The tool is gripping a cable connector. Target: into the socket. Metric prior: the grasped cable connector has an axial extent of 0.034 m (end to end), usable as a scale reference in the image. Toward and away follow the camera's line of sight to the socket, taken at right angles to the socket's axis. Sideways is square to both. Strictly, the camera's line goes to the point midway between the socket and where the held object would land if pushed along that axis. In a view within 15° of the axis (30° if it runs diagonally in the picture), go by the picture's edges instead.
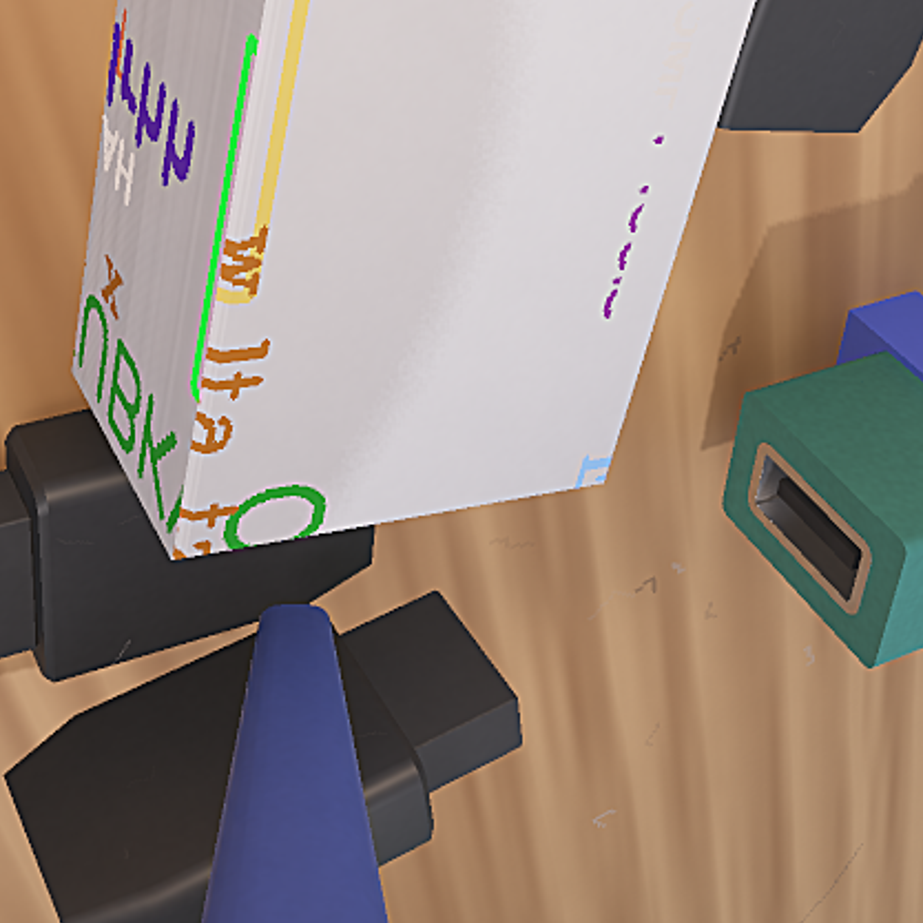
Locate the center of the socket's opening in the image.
(806, 526)
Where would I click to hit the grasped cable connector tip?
(480, 665)
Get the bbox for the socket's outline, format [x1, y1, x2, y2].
[755, 452, 863, 603]
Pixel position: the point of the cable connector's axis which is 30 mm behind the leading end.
(101, 849)
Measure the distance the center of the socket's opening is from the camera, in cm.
14.8 cm
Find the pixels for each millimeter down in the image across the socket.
12.6
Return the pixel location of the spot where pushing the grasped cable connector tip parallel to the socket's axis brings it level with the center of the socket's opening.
(817, 546)
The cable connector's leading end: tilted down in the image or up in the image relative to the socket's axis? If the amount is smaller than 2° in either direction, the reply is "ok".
up
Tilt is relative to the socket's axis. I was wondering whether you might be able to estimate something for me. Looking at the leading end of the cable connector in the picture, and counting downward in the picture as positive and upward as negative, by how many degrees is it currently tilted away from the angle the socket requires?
-6°
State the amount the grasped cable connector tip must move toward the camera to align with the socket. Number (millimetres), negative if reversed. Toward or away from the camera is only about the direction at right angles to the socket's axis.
-0.4
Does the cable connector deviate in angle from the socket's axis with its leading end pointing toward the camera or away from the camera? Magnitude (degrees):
toward, 7°
